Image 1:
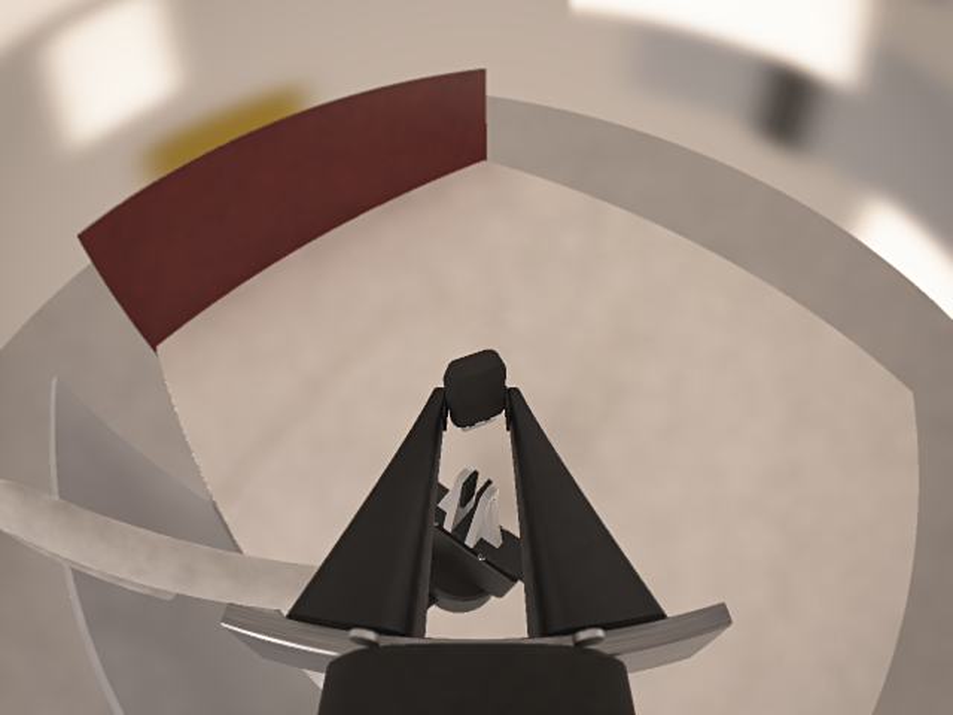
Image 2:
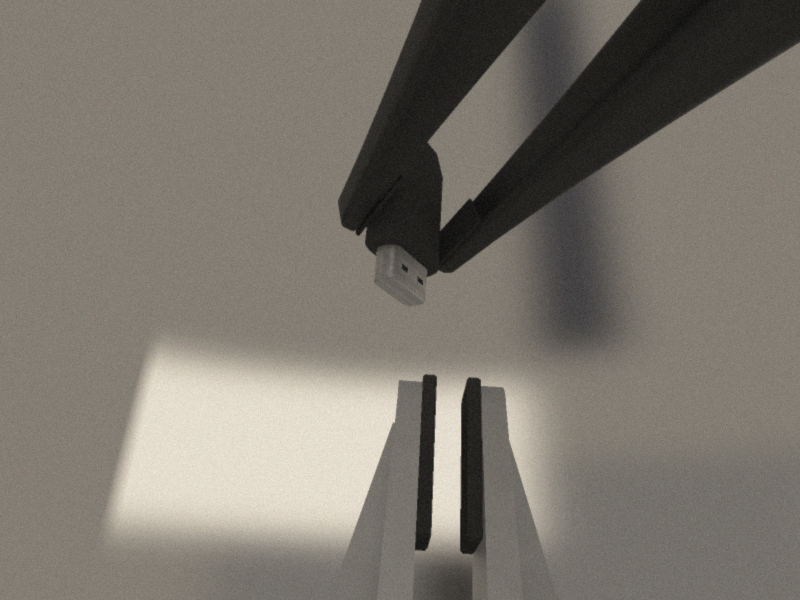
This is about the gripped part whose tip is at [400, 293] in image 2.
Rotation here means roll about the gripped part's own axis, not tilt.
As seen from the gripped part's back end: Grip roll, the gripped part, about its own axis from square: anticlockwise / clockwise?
anticlockwise
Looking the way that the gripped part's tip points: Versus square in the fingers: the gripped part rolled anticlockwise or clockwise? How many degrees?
22° anticlockwise
